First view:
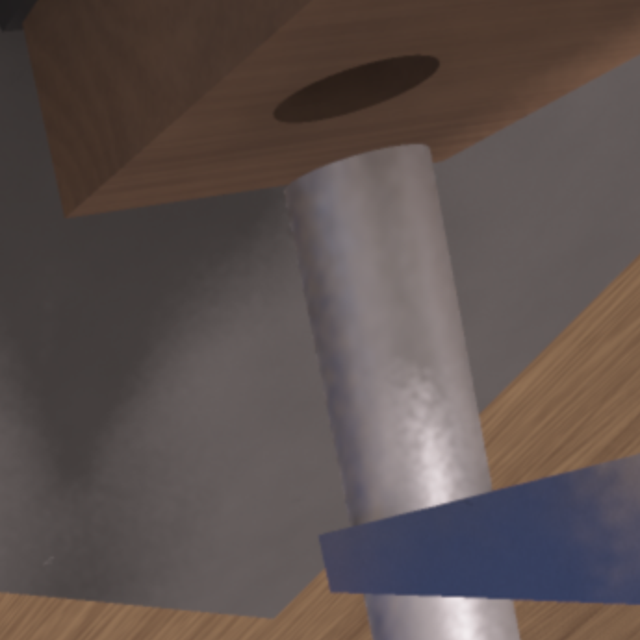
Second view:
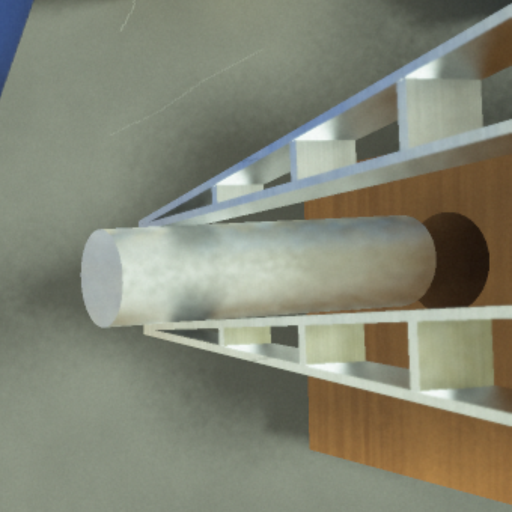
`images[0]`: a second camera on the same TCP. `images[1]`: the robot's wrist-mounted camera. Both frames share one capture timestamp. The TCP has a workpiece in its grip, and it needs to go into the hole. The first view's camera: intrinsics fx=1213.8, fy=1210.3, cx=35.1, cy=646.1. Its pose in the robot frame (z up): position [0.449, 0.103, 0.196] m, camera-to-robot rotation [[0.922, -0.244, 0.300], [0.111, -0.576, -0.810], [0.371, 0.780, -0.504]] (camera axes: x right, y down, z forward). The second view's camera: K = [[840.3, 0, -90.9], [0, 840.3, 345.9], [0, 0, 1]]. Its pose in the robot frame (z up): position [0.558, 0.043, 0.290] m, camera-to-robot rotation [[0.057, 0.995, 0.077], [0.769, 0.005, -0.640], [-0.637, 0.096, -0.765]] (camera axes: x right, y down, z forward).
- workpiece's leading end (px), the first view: (355, 171)
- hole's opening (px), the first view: (354, 90)
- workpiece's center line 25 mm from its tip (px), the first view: (388, 344)
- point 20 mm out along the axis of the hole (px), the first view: (381, 232)
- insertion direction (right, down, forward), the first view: [-0.22, -0.97, -0.11]
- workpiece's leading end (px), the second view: (399, 260)
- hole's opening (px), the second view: (445, 263)
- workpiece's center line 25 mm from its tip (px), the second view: (302, 266)
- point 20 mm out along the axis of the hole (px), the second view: (368, 267)
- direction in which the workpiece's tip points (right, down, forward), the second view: [0.98, -0.07, 0.20]
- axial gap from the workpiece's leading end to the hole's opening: 10.6 mm
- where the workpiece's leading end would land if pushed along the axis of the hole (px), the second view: (438, 258)
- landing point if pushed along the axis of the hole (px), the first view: (341, 96)
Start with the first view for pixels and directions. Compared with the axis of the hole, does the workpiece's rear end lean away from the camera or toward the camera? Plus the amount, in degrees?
0°
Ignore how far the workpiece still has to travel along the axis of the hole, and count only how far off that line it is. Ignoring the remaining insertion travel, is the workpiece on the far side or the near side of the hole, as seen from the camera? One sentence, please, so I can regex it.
It is on the far side.
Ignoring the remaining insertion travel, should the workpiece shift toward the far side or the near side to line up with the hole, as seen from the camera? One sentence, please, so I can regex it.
It should shift toward the near side.
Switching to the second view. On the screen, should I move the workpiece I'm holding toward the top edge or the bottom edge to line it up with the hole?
bottom
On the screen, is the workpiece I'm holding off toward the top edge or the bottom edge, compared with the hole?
top
